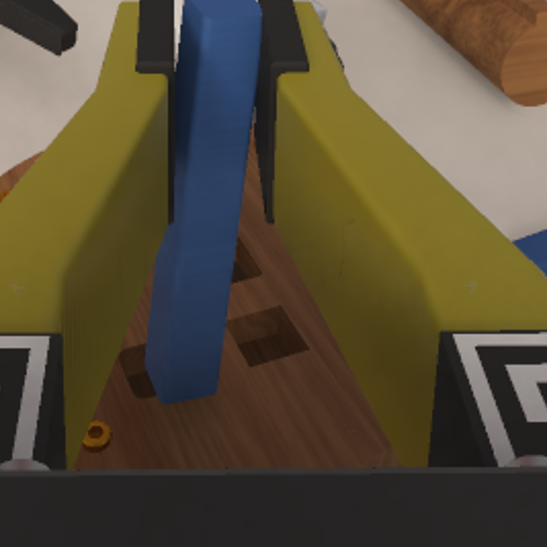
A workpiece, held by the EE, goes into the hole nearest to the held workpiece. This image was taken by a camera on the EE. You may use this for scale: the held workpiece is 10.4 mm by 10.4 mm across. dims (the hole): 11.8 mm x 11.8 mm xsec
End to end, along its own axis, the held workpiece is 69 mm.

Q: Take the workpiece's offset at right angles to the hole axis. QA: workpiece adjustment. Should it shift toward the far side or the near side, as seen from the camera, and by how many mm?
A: Far side, 4 mm
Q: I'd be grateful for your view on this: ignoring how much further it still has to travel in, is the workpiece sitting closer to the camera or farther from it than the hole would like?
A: closer
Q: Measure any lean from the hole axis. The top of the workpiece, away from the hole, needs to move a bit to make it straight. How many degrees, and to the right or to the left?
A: 5° to the left
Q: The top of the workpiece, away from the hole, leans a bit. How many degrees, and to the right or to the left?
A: 5° to the right
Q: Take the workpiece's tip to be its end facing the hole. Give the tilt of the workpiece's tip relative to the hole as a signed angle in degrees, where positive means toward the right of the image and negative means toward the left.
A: -5°
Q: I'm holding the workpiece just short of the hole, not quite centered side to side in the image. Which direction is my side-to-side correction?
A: Leftward.
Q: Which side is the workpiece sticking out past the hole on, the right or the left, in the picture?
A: right
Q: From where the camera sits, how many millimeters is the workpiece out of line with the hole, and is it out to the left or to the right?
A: 4 mm, to the right
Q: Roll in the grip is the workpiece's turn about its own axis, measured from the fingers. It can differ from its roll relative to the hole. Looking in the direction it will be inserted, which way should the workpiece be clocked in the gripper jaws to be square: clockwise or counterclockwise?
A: Clockwise
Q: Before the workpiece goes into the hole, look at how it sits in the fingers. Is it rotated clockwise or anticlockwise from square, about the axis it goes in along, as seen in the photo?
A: It's rotated anticlockwise from square.
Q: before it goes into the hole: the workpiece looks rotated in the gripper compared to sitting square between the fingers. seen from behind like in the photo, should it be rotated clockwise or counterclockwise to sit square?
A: clockwise
